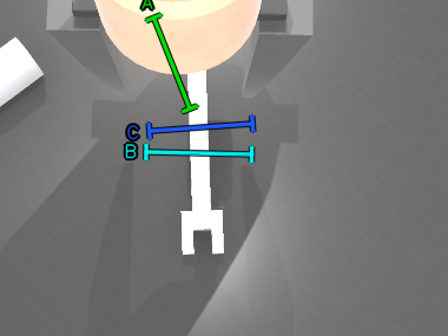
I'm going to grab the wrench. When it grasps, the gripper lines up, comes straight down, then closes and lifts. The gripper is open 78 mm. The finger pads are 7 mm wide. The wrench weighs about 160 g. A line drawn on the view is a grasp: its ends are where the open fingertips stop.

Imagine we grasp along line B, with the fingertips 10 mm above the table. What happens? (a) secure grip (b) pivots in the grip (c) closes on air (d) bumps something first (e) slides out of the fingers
c
